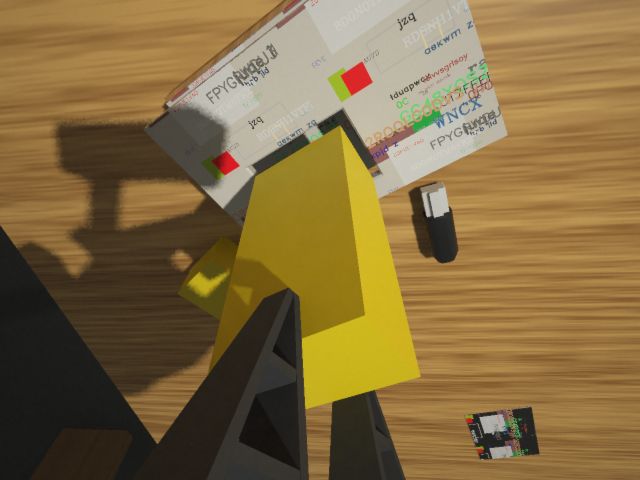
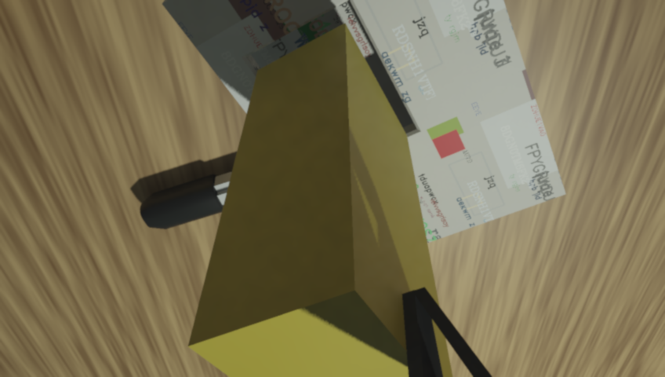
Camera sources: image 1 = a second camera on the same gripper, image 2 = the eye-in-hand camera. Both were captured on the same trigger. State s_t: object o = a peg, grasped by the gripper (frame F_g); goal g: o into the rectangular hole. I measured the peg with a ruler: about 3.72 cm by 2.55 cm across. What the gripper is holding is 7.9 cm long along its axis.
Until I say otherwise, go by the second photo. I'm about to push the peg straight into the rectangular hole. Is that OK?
Yes. It's lined up and straight, so push it straight in.
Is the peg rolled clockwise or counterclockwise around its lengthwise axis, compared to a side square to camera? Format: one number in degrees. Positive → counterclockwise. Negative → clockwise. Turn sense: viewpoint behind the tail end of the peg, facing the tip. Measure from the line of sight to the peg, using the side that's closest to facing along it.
29
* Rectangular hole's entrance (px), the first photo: [314, 171]
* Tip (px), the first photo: [314, 177]
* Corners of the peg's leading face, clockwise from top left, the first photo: [255, 176], [340, 125], [373, 179], [293, 220]
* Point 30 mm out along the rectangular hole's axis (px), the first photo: [314, 219]
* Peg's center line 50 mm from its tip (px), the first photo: [314, 273]
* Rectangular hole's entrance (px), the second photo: [336, 96]
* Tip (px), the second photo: [336, 104]
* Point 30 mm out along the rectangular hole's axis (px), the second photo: [335, 162]
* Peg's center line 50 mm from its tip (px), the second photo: [336, 240]
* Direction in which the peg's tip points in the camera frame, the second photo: [0.00, -0.66, 0.75]
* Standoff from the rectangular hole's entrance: 5 mm
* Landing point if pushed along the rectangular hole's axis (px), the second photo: [336, 96]
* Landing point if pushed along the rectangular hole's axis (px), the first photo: [314, 171]
